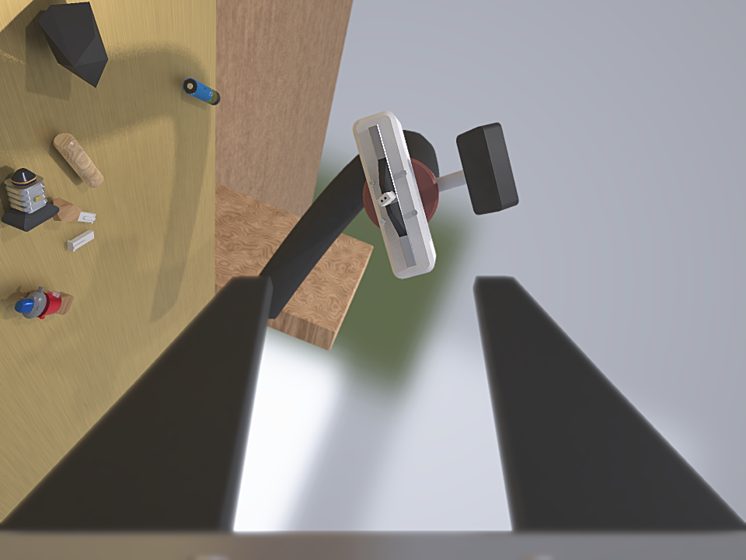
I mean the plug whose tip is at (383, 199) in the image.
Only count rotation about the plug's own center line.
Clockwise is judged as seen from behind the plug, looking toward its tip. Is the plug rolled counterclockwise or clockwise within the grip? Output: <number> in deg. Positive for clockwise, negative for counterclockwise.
+25

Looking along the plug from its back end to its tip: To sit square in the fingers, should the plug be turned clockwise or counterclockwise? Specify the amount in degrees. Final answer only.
Counterclockwise, 25°
